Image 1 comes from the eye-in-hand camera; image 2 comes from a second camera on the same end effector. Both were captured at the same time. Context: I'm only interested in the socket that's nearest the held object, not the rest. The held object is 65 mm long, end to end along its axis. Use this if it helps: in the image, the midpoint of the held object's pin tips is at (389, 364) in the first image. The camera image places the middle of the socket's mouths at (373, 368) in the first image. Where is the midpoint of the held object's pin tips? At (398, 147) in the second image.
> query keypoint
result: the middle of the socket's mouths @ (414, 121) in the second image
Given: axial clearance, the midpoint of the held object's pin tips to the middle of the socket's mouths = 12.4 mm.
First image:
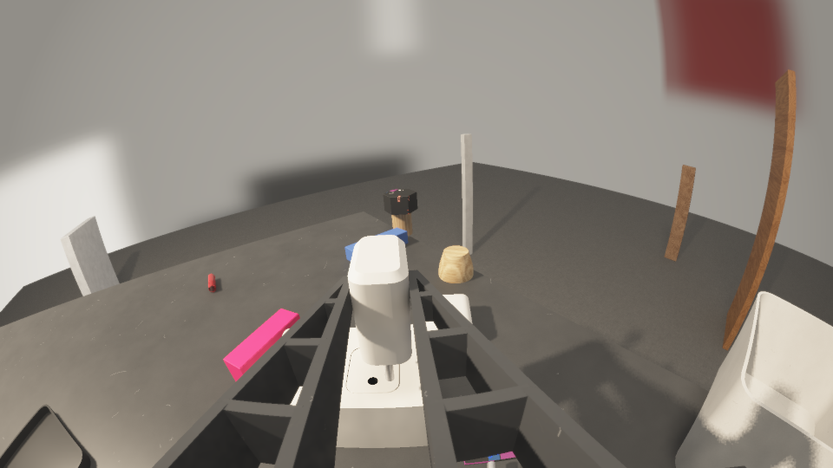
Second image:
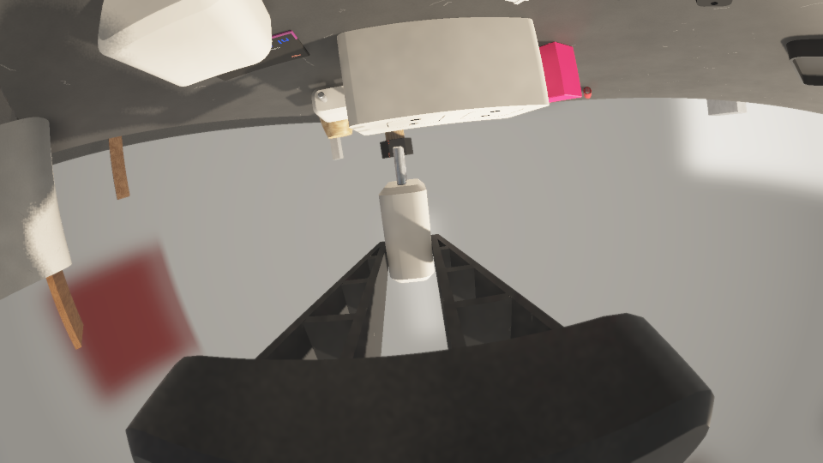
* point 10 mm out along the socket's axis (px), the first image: (371, 356)
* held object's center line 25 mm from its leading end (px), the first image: (385, 328)
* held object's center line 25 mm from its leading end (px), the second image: (404, 196)
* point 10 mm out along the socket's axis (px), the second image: (417, 140)
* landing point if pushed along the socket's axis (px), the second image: (394, 122)
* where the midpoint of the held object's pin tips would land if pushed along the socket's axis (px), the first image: (392, 380)

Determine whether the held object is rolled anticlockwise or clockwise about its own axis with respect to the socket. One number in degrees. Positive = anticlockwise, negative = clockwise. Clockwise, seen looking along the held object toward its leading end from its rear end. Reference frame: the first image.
2

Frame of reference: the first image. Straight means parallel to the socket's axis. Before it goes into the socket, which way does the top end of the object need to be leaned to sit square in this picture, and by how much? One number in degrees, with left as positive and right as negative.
2°

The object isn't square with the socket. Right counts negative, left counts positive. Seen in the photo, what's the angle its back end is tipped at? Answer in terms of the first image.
-2°

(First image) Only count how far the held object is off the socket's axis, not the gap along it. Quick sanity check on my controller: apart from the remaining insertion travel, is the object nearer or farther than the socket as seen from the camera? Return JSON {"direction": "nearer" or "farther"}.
{"direction": "nearer"}

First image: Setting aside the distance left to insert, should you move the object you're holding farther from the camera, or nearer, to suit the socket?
Farther

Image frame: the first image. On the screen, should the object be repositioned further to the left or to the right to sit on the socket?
It should be repositioned further to the left.
